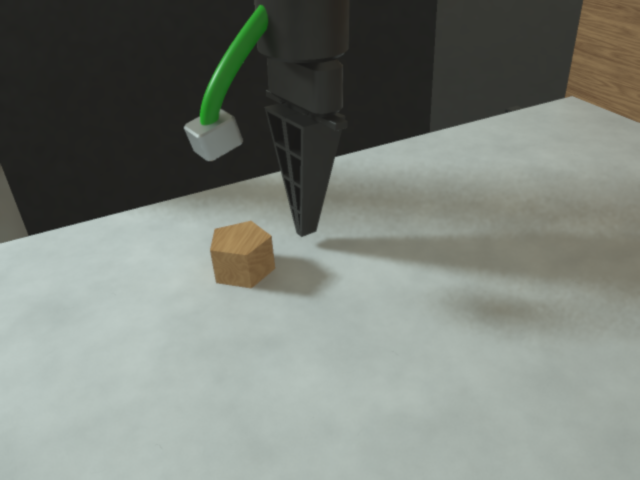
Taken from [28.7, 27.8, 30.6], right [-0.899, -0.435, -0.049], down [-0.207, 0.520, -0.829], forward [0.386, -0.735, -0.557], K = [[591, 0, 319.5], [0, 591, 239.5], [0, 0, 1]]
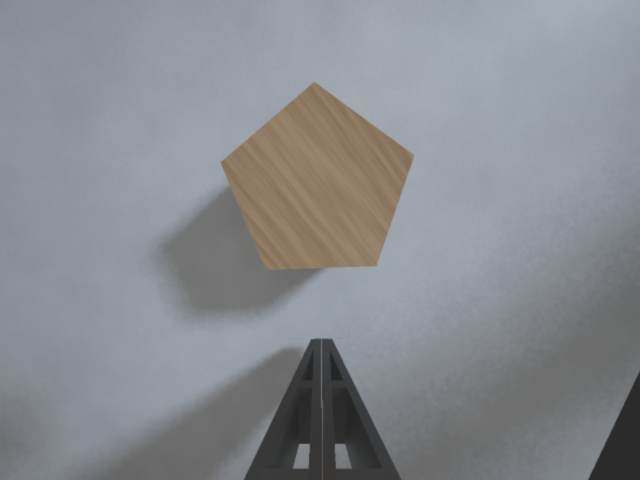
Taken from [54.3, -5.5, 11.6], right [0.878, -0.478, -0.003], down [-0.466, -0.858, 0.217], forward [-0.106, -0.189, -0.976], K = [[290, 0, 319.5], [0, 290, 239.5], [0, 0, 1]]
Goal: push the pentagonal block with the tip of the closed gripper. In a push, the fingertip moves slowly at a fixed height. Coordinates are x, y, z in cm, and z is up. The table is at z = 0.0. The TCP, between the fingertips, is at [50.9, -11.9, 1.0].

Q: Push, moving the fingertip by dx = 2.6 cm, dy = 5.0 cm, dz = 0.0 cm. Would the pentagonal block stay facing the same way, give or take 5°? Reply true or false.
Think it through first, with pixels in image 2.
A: The push goes from [321, 356] to [318, 219].
In image 2, it goes mostly up.
The center of mass is at [318, 188].
The push's line passes through the center of mass.
Pushing up, through the center of mass, slides it with almost no turn.
Answer: true
